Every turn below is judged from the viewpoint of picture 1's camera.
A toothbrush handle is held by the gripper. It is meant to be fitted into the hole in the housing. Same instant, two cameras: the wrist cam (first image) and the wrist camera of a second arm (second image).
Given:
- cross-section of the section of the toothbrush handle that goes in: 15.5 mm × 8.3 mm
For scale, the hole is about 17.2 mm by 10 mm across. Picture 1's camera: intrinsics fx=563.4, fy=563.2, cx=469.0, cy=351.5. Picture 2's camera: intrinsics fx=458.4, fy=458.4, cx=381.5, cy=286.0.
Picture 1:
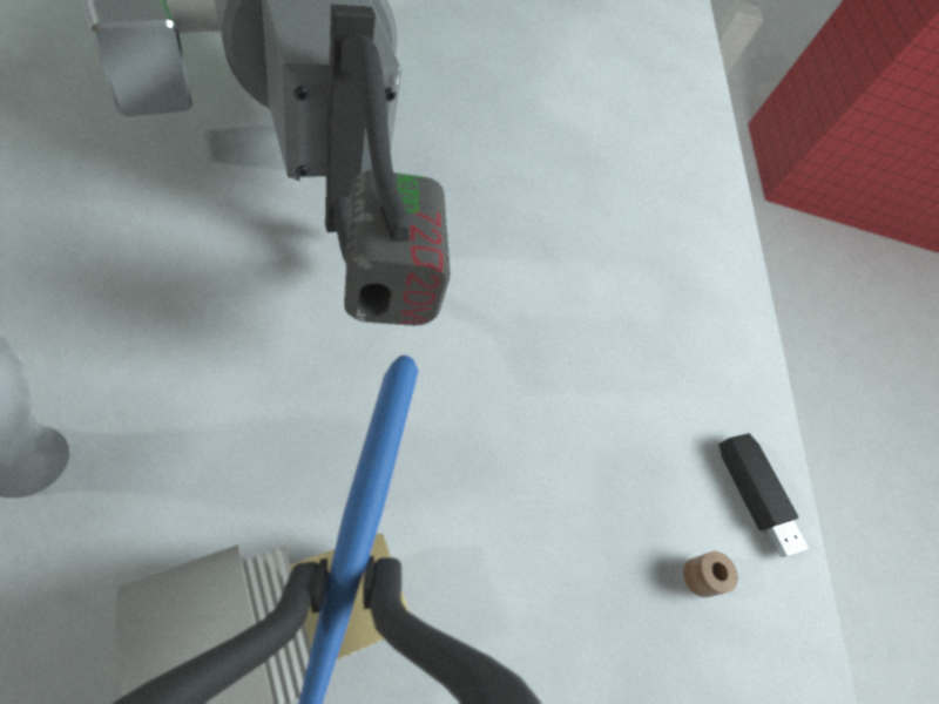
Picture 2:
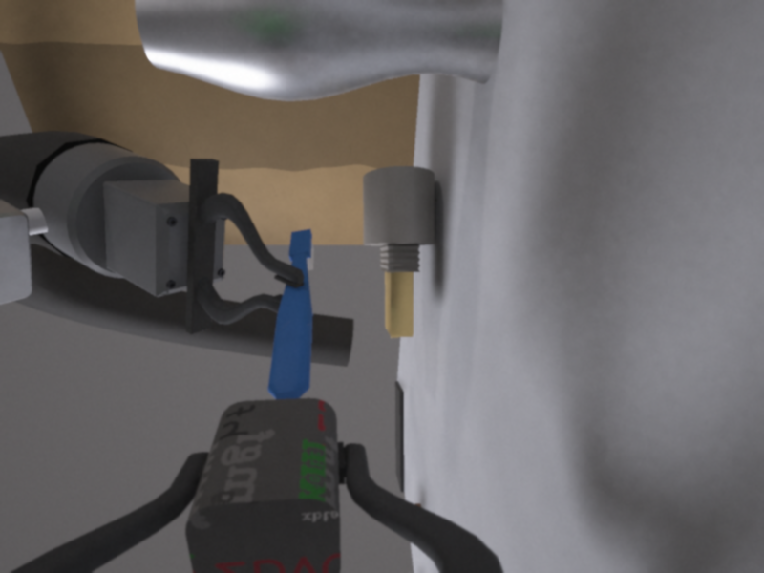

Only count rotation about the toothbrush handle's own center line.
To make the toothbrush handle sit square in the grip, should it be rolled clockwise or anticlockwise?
Anticlockwise
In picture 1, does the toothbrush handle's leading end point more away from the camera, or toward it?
Away
